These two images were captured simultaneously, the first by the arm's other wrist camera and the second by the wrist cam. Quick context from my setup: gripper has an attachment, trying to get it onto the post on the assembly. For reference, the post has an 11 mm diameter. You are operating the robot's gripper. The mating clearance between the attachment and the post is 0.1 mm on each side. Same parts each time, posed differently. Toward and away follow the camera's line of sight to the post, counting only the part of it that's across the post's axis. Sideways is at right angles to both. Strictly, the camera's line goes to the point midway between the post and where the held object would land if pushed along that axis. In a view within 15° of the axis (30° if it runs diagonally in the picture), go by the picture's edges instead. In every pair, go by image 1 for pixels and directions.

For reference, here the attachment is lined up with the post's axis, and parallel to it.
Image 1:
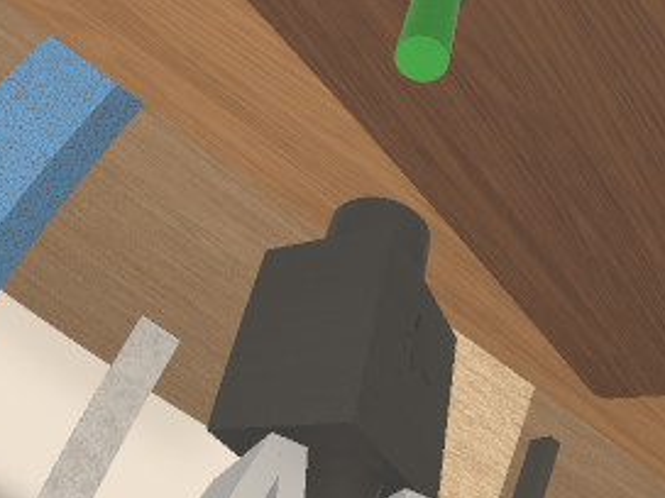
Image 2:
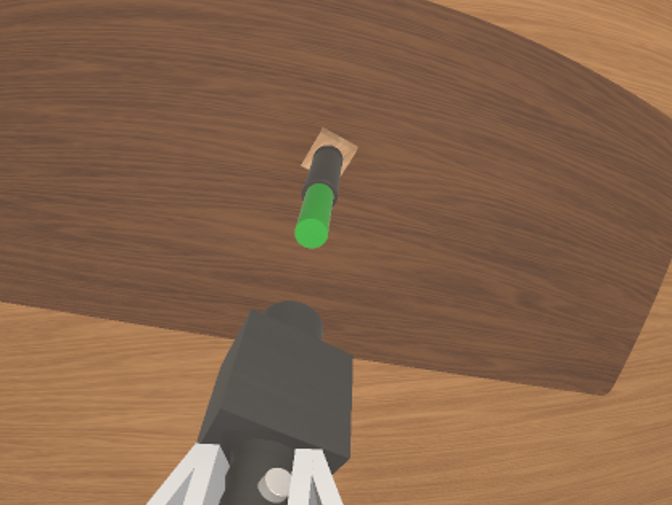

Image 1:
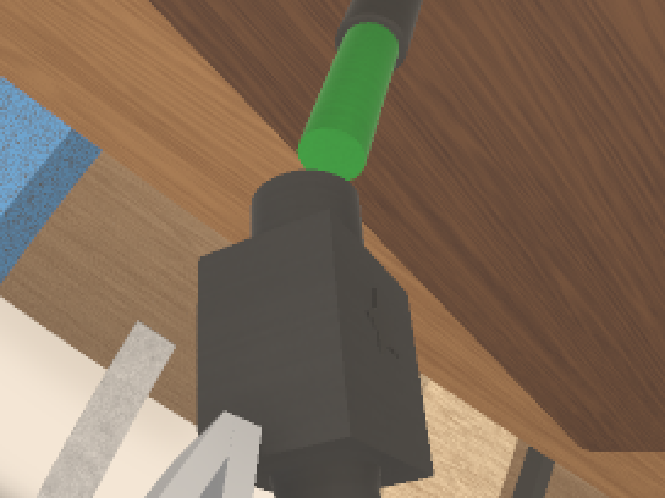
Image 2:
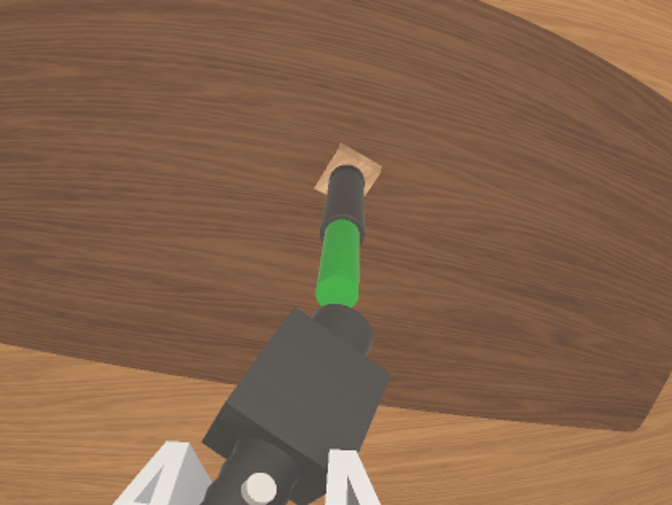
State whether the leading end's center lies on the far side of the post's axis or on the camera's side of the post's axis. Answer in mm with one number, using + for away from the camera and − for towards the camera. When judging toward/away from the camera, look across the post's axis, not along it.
-1.7

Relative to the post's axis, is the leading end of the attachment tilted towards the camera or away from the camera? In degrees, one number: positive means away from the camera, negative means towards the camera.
-5

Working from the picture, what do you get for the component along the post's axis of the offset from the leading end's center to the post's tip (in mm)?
13.0
